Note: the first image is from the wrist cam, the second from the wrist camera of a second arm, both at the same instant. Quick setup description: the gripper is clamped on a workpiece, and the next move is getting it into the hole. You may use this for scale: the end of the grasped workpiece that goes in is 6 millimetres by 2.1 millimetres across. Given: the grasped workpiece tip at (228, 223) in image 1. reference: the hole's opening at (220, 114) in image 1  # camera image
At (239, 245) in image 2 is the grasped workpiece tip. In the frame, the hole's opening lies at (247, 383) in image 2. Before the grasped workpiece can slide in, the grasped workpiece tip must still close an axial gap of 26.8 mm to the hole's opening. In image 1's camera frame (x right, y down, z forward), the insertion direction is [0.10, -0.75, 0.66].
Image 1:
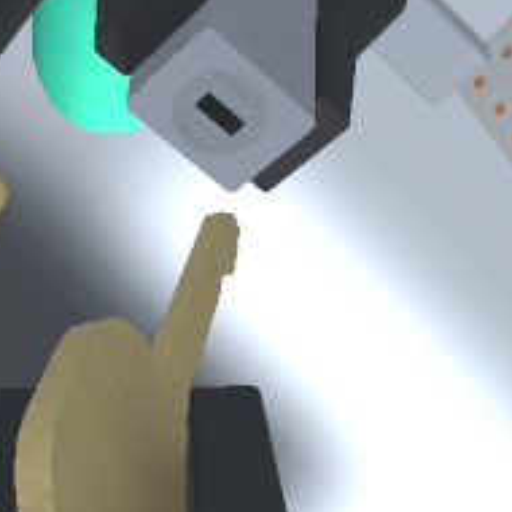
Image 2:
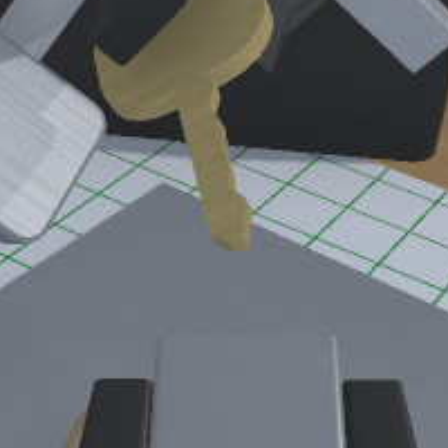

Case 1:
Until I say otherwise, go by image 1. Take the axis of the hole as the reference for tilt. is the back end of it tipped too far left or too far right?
left
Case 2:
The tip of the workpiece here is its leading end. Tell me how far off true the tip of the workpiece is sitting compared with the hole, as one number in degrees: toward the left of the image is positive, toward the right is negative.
-9°
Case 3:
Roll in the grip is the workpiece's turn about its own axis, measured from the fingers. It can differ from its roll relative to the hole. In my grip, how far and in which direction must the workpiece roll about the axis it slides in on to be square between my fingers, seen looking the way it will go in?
22° clockwise
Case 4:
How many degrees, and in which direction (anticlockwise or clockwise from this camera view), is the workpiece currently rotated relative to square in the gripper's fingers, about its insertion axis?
22°, anticlockwise
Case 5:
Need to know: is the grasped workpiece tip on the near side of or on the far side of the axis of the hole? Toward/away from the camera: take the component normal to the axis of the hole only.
Near side
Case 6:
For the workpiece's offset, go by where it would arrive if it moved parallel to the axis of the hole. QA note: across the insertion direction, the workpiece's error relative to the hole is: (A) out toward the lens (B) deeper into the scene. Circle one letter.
A
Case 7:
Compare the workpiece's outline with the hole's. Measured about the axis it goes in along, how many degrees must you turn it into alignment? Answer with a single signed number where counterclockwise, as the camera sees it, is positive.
+25 degrees
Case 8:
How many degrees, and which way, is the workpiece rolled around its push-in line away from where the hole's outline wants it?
25° clockwise.
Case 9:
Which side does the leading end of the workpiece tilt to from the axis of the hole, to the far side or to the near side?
Far side
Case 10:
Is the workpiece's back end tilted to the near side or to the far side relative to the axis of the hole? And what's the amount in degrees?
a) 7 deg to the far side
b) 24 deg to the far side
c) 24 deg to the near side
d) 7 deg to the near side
d
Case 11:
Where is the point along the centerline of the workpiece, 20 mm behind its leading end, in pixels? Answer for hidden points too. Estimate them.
(190, 324)
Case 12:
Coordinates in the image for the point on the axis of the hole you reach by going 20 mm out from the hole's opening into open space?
(212, 213)
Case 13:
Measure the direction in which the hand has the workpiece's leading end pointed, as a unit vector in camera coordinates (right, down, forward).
[0.25, -0.64, 0.73]
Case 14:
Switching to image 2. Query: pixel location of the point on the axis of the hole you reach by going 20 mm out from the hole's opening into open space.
(248, 257)
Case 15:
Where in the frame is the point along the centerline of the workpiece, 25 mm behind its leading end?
(205, 124)
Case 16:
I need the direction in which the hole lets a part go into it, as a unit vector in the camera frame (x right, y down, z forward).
[0.00, 0.80, -0.61]
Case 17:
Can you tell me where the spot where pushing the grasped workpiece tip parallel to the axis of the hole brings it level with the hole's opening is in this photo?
(237, 407)
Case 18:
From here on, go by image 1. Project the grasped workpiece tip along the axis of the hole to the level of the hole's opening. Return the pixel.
(237, 87)
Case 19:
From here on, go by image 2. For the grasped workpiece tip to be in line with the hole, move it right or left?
Right
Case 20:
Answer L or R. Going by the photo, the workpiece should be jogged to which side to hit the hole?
R
